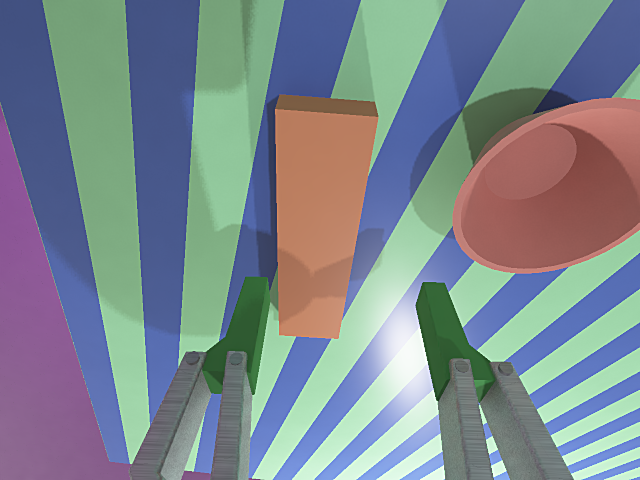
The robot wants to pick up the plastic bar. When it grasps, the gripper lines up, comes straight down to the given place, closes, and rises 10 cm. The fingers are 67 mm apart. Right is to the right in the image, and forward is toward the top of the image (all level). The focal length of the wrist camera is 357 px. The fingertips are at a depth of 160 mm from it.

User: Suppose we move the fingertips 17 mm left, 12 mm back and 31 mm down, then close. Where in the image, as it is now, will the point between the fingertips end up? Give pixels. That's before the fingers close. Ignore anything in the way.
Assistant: (310, 261)

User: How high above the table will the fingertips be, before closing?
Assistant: 24 mm

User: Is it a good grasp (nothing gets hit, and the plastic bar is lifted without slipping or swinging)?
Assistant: No

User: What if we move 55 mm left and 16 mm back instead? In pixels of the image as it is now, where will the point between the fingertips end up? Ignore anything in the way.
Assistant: (227, 310)

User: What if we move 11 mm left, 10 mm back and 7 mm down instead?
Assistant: (319, 293)
